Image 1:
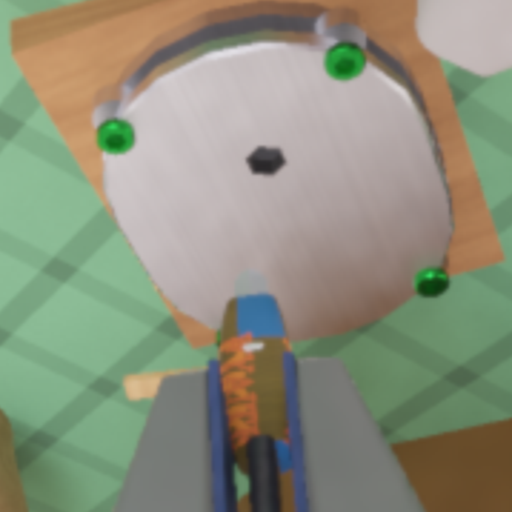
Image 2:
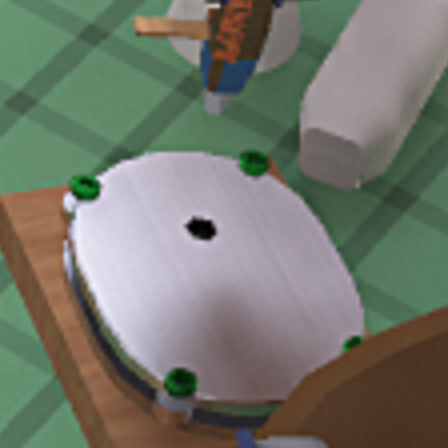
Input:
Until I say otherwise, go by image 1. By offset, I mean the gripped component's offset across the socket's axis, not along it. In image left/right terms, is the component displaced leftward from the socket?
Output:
Yes
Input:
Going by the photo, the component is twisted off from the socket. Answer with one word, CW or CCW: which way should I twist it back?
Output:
CCW
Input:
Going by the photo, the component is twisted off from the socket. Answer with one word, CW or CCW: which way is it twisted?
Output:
CW
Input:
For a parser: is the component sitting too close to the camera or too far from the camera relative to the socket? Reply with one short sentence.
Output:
It is too close to the camera.
